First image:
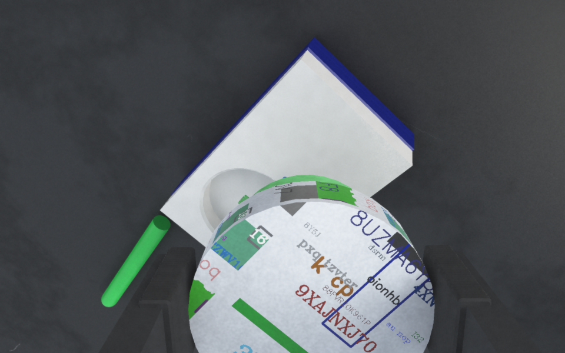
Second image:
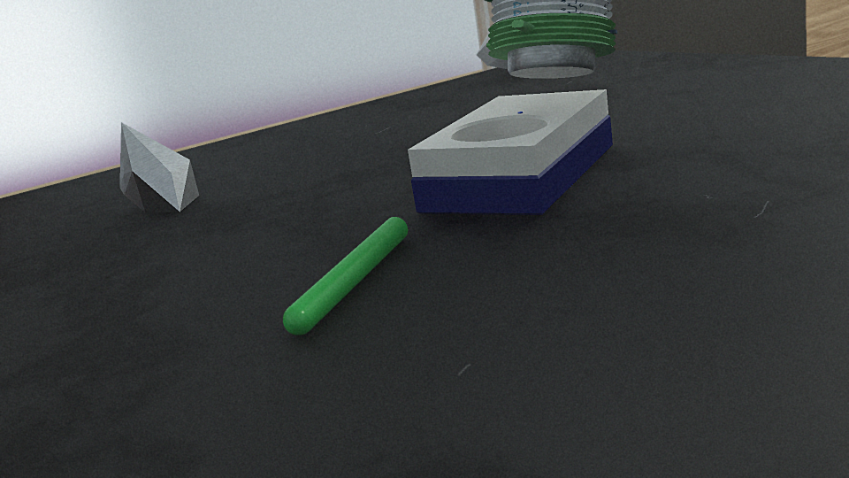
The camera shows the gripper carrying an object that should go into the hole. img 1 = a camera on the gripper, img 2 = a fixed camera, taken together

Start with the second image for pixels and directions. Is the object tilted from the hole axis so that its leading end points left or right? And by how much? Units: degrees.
left, 7°
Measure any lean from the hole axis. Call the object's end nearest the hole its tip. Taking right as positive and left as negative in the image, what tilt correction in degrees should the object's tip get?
7°
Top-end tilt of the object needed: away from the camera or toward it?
The top end needs tilting 17° toward the camera.
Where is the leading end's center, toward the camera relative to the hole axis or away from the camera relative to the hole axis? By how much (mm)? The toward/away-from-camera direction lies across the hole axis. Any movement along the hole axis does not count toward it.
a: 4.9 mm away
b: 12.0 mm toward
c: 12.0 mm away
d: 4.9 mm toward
c
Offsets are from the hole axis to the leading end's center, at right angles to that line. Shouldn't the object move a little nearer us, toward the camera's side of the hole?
Yes
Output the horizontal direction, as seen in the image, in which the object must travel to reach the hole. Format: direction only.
left
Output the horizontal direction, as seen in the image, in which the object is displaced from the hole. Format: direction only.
right
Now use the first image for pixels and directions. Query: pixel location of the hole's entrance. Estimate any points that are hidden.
[247, 212]
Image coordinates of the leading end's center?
[305, 236]
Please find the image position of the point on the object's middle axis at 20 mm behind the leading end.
[307, 266]
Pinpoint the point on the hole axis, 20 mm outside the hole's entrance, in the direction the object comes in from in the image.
[229, 247]
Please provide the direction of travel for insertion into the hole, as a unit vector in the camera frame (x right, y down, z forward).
[0.23, -0.50, 0.84]
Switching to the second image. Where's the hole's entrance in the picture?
[498, 127]
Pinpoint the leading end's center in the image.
[551, 72]
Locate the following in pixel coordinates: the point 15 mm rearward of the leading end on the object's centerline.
[551, 31]
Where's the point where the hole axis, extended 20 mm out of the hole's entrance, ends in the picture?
[491, 72]
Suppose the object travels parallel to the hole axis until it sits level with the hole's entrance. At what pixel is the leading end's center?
[555, 112]
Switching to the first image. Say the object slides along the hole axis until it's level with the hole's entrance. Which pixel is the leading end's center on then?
[313, 210]
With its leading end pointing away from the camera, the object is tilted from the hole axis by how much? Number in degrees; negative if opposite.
17
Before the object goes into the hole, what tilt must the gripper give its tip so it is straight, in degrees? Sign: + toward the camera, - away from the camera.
+17°
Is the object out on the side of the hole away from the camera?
No
